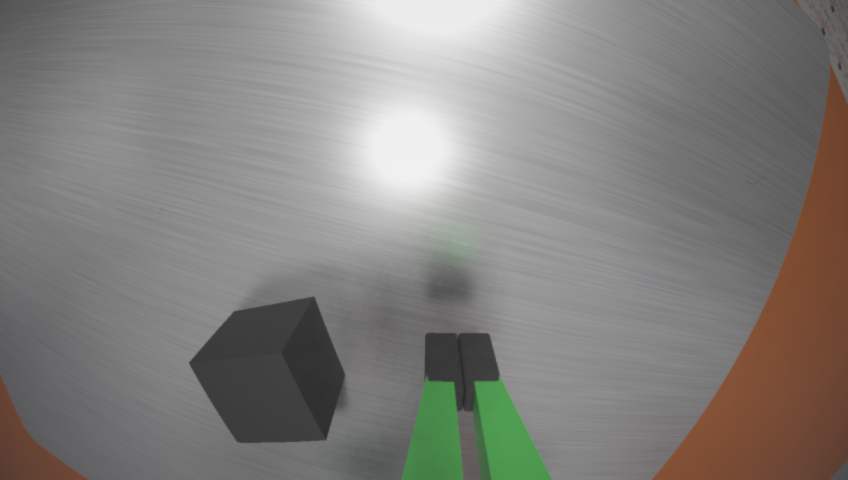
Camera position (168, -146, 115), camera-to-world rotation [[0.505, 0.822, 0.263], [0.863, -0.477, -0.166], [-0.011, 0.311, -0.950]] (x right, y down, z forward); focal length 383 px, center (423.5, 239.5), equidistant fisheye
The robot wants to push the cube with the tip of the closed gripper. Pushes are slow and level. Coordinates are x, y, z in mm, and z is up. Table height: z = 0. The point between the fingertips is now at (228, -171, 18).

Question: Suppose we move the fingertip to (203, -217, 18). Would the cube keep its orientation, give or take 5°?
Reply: No

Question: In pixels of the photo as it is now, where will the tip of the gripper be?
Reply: (289, 341)

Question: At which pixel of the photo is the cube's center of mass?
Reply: (273, 371)

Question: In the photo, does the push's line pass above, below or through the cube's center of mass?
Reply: Above it
